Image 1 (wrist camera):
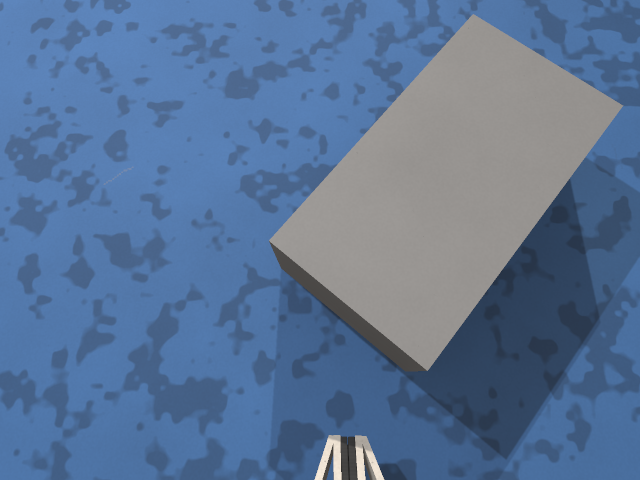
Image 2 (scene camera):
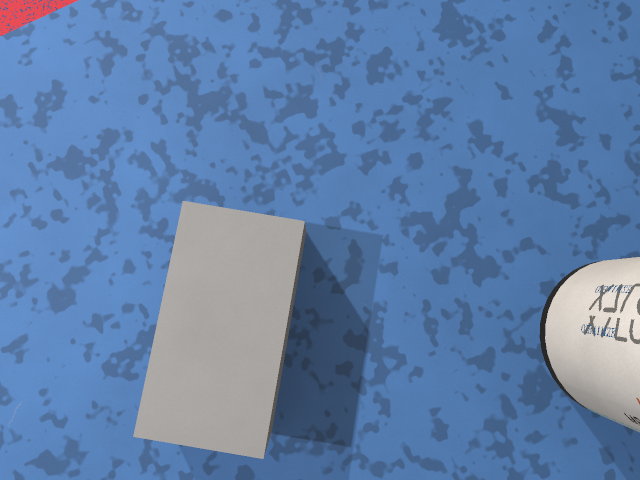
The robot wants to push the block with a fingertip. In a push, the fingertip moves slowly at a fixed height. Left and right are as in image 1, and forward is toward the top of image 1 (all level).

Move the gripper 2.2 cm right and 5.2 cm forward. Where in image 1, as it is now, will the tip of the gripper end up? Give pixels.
(415, 258)

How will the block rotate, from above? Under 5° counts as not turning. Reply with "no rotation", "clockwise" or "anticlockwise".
no rotation
